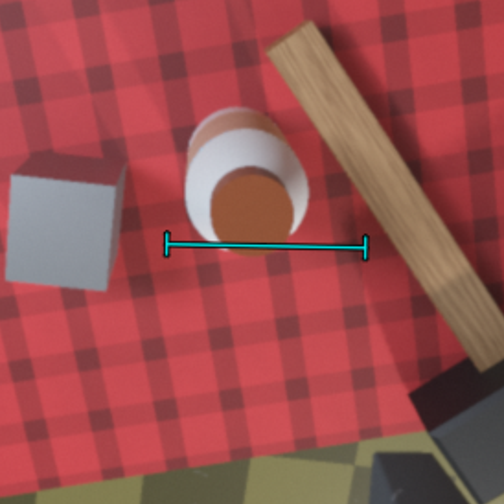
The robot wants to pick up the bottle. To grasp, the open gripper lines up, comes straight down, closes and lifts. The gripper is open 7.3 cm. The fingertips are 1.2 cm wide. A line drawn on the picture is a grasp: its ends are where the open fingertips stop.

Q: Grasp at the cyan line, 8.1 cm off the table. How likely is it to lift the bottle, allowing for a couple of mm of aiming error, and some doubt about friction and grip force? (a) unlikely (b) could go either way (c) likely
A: a
